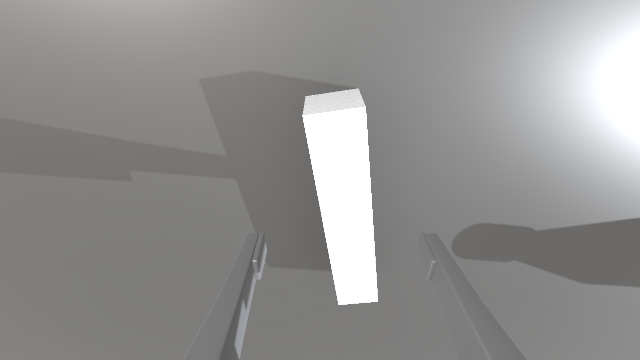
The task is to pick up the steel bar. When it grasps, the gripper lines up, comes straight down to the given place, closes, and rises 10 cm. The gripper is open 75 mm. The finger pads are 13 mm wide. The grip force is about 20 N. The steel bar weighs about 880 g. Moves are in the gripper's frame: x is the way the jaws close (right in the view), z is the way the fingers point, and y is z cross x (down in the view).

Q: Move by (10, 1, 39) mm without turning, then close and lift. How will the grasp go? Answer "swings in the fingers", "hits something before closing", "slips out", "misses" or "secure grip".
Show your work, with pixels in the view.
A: Open fingertips: (293, 196) and (415, 196)
Their height above the table: 8 mm
Way in: clear.
The fingers overlap it by 21 mm from their tips.
Width at the pads: 28 mm
Once gripped, the pads press on it about 5° from head-on.
Weight: about 880 g
Center of mass: (346, 213), 8 mm horizontally from the middle of where it's gripped
The pads can hold that.
Answer: secure grip
